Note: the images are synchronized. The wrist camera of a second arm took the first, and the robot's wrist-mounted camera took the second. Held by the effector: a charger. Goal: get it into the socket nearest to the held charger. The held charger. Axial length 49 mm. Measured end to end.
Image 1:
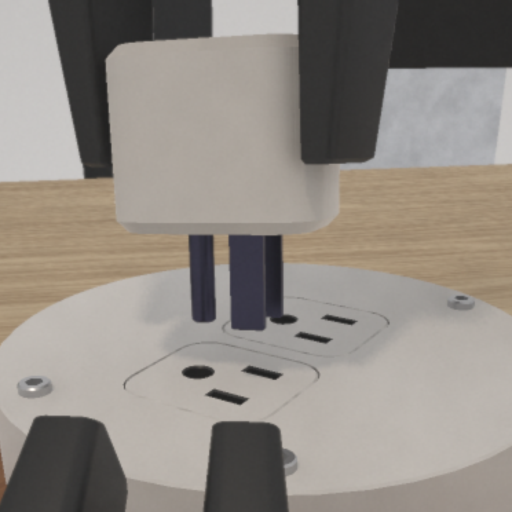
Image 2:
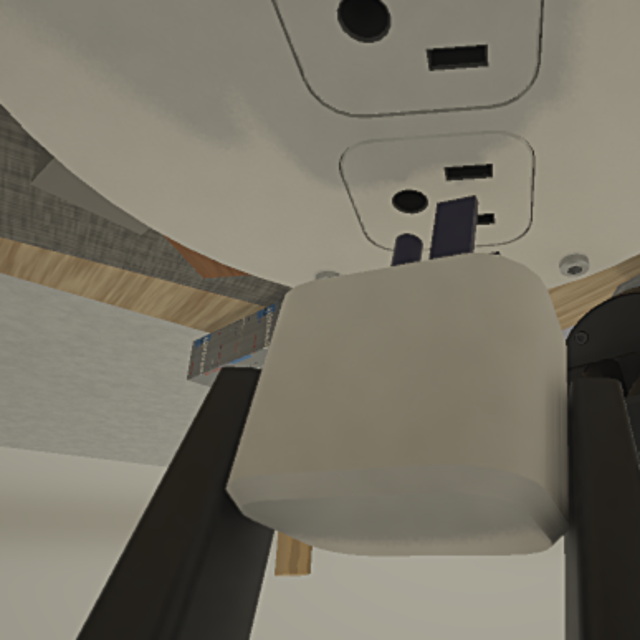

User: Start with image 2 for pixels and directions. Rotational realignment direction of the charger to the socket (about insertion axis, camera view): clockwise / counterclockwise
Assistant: clockwise
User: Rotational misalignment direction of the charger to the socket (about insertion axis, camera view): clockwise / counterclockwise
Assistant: counterclockwise
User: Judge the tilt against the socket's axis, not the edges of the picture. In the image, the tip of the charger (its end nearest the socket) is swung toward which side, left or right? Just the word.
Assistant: right
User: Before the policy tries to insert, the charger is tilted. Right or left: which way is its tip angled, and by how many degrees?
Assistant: Right, 7 degrees
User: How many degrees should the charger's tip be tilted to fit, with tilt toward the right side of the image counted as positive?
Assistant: -7°
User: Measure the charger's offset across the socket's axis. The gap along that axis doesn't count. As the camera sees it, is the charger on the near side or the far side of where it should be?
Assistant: the near side
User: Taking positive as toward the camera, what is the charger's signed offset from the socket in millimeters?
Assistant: +4 mm
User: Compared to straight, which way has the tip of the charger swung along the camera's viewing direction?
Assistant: Away from the camera
